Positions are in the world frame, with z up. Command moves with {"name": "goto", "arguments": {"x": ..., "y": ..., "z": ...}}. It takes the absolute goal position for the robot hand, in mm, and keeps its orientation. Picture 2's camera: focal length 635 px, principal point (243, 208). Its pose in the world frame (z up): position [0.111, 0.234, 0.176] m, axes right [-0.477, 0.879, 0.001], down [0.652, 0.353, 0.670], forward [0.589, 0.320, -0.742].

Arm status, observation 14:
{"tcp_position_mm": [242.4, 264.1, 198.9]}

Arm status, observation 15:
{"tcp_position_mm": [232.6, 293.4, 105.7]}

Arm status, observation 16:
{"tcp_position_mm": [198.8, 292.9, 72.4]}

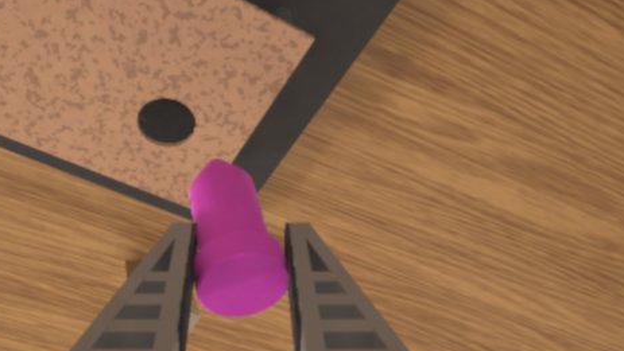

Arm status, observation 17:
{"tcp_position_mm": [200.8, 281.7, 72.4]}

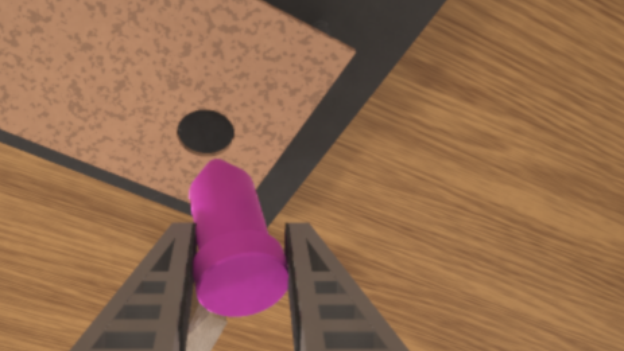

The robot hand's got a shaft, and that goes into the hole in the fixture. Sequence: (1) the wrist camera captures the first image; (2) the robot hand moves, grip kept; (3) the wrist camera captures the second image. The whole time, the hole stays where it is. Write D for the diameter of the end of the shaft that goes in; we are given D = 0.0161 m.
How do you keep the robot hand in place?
{"name": "goto", "arguments": {"x": 200.8, "y": 281.7, "z": 72.4}}
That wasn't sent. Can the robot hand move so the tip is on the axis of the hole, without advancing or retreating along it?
{"name": "goto", "arguments": {"x": 205.5, "y": 280.1, "z": 72.4}}
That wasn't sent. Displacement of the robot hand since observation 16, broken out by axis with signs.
[2.0, -11.2, 0.0]
